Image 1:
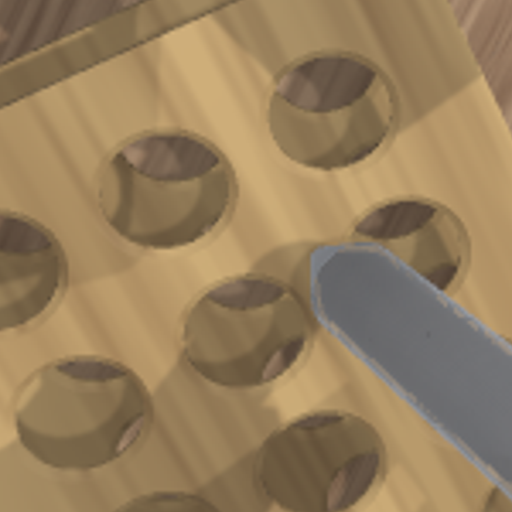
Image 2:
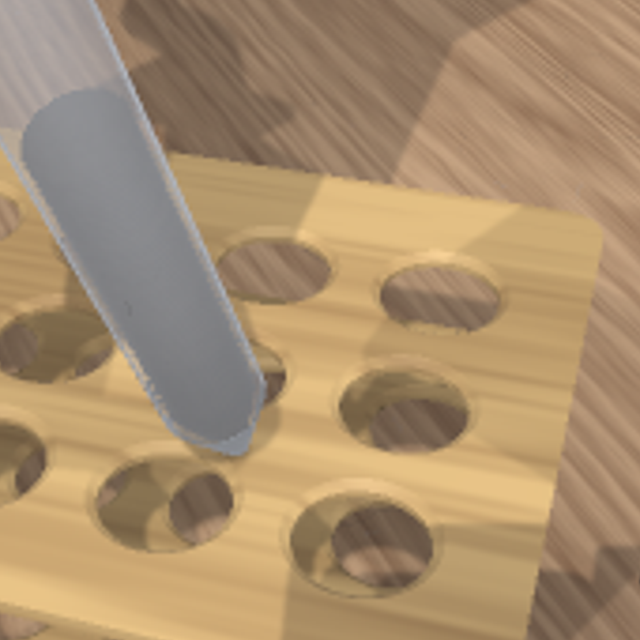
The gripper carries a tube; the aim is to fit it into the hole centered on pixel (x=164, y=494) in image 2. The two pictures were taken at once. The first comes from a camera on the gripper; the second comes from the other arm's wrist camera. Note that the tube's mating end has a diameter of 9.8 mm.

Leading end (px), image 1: (320,257)
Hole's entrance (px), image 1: (404,258)
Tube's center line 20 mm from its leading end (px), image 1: (405,329)
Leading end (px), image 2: (236,444)
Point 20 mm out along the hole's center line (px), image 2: (153,323)
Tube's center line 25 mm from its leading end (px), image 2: (158,293)
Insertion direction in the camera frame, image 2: [0.03, 0.72, 0.69]
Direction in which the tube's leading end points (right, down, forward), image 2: [0.28, 0.48, 0.83]
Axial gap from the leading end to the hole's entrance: 0.0006 m
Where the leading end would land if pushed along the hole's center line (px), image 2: (237,449)
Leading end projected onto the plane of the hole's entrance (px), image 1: (320,255)
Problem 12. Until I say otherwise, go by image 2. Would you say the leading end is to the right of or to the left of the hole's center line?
Right
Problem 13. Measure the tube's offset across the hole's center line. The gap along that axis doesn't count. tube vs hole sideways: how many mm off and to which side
7.0 mm, right
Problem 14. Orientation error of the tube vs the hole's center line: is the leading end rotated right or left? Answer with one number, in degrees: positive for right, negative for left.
+15
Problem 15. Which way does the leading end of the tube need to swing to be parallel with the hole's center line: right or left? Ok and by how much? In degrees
15 degrees left
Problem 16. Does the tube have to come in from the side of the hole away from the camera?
Yes
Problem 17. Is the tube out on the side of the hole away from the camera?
Yes
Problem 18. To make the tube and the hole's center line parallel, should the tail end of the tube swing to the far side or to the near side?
Far side
